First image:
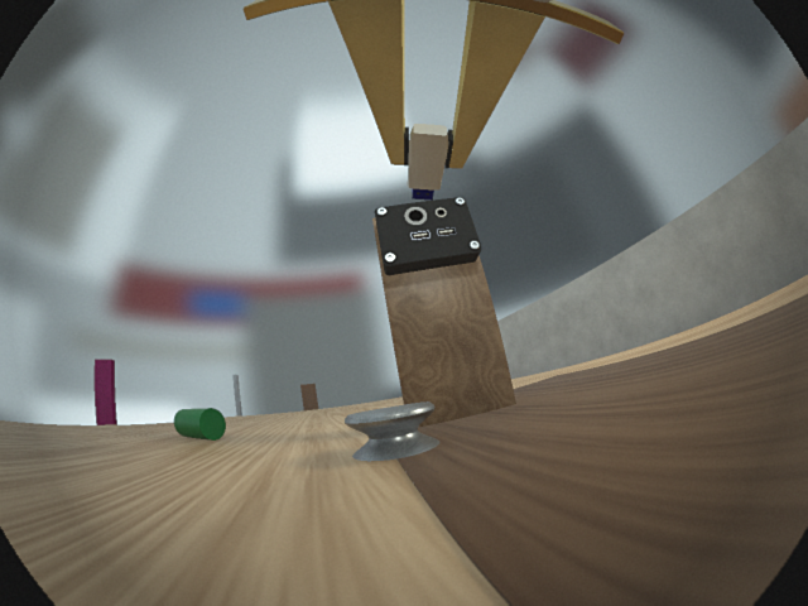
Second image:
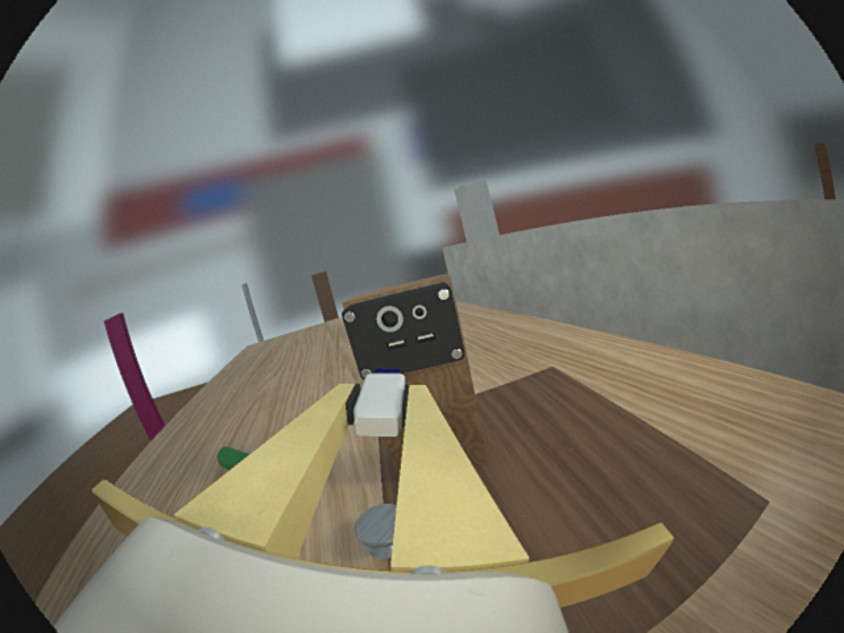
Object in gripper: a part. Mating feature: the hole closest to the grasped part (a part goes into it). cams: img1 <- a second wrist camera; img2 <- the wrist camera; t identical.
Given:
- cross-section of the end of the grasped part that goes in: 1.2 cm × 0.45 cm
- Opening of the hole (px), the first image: [420, 235]
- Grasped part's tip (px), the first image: [422, 196]
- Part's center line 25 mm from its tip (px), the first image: [425, 167]
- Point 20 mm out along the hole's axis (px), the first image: [422, 219]
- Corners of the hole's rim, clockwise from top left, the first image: [411, 233], [428, 231], [430, 237], [412, 239]
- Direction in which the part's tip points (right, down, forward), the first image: [-0.02, 0.30, 0.95]
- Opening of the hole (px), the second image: [396, 345]
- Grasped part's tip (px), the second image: [387, 372]
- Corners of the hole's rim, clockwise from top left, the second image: [386, 343], [405, 338], [407, 346], [388, 350]
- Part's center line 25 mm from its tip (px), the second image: [382, 395]
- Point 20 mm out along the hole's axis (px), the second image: [394, 355]
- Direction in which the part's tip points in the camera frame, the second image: [-0.03, -0.20, 0.98]
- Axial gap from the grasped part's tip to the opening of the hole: 45 mm
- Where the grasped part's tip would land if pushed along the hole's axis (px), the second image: [394, 345]
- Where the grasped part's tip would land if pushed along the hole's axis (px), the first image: [419, 235]
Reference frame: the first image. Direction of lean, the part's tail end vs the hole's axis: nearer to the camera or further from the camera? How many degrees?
0 degrees
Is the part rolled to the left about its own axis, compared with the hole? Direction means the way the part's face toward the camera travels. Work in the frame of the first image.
Yes
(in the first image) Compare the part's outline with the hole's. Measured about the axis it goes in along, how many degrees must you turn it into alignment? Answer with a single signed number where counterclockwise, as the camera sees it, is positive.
+13 degrees
